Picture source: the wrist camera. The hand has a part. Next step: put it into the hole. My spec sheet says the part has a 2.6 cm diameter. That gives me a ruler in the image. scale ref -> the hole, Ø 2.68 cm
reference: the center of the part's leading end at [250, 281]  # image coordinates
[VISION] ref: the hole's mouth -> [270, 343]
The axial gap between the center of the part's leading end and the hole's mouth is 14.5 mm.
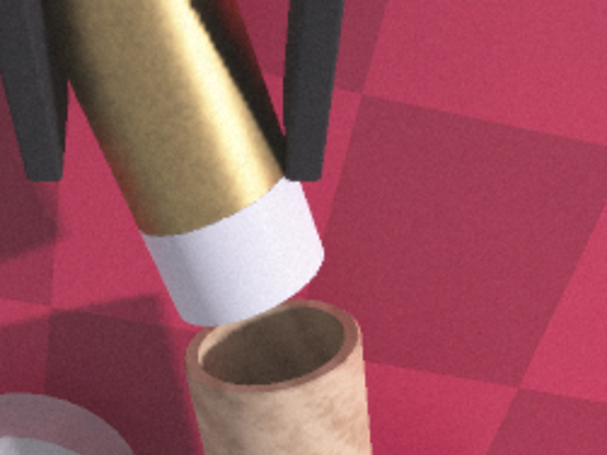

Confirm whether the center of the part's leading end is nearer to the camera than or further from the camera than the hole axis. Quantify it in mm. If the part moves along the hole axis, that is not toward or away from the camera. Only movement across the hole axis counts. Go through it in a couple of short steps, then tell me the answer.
Tip at [250, 281], hole at [270, 343]
Gap along the axis ≈ 14.5 mm
Pushed straight in, it lands at [263, 357]
Its miss has a component of 12.5 px nearer to the camera
Scale that way ≈ 2.89 px/mm
Offset = 12.5 / 2.89 = 4.3 mm
Answer: nearer, 4.3 mm
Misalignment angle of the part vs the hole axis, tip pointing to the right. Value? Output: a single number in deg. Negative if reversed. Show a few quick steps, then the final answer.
Tip at [250, 281]
30 mm back along its center line: [176, 102]
If it were straight, that would be at [217, 90]
The difference has a component of 42.5 px to the left
At about 6.86 px/mm, that's 42.5 / 6.86 = 6.2 mm
Its tail end leans asin(6.2 / 30) = 12° that way, so its tip points to the right
Answer: +12
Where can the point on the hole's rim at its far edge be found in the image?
[264, 307]
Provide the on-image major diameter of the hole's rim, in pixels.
149 px
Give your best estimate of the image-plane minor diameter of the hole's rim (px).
76 px
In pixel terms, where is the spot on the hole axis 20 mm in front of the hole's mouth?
[253, 237]
